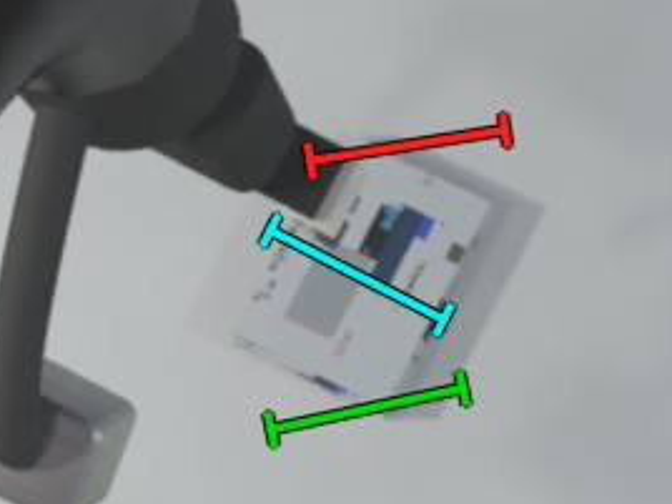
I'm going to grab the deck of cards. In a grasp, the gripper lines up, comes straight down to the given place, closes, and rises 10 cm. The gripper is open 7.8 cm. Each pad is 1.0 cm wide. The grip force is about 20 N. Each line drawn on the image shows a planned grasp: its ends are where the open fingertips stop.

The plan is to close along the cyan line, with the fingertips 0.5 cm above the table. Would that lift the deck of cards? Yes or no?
Yes
